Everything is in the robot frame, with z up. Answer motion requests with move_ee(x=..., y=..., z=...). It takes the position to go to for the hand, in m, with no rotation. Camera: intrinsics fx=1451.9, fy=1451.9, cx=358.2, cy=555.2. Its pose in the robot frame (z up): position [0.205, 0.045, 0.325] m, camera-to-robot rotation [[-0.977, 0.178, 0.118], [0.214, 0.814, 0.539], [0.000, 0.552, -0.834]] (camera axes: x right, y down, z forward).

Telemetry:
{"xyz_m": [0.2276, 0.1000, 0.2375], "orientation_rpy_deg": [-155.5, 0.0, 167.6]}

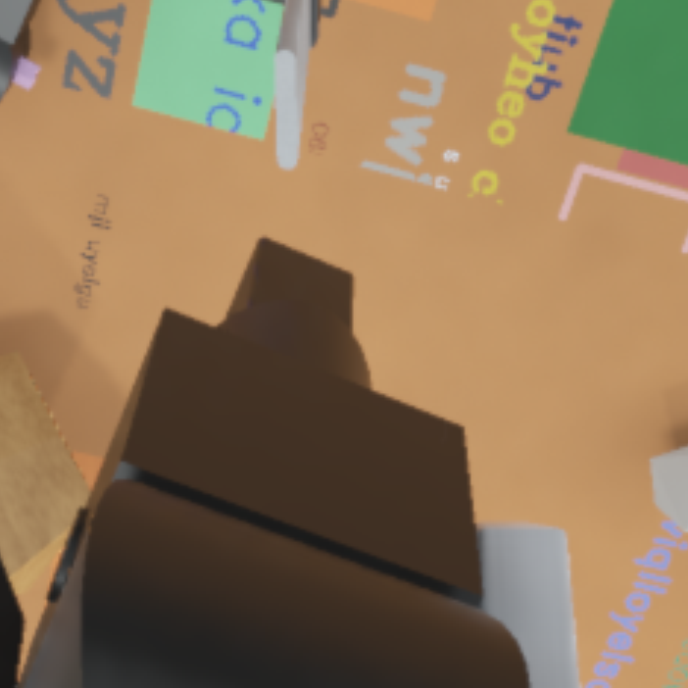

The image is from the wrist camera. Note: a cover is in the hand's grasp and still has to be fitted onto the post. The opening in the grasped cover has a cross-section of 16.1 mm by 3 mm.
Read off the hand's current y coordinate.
0.1000
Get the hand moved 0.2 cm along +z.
move_ee(x=0.2276, y=0.1000, z=0.2395)
